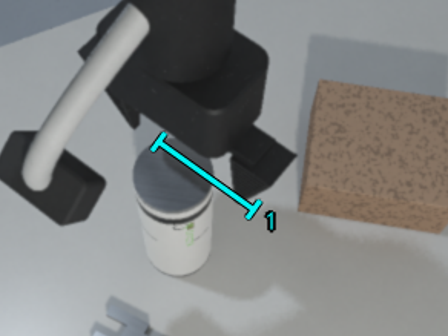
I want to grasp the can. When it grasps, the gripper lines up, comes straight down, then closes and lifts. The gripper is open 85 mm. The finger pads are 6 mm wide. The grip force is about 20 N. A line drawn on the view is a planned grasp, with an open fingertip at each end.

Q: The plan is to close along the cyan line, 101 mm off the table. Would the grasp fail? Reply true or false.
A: true
